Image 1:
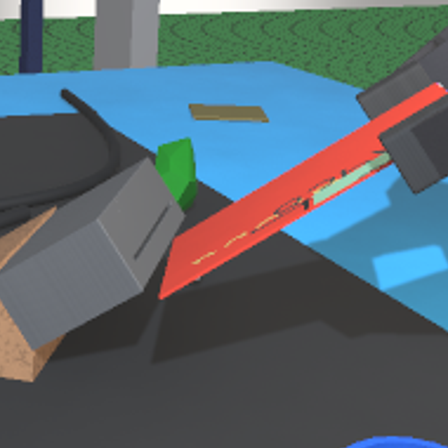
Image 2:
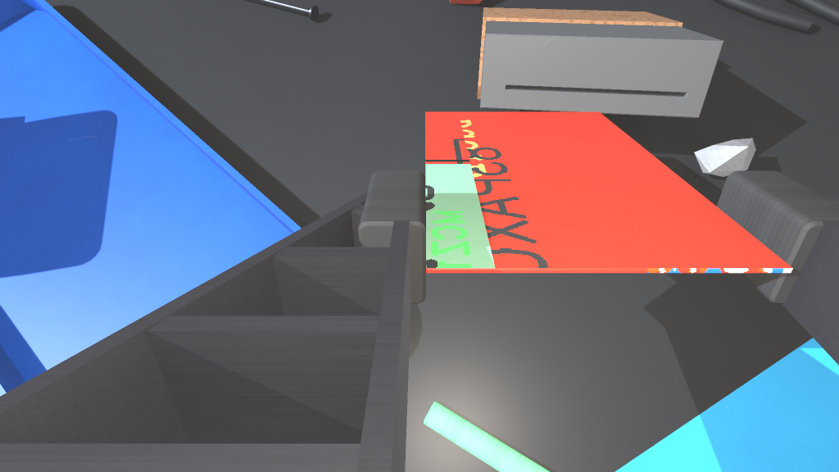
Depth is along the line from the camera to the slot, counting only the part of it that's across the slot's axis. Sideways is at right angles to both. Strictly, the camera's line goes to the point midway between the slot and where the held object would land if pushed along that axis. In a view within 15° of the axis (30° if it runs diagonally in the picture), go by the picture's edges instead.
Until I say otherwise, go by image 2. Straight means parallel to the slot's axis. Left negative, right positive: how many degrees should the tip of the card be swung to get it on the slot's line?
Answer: 6°
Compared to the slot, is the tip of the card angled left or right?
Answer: Left.
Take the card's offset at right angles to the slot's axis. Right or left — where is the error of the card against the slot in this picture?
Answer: Left
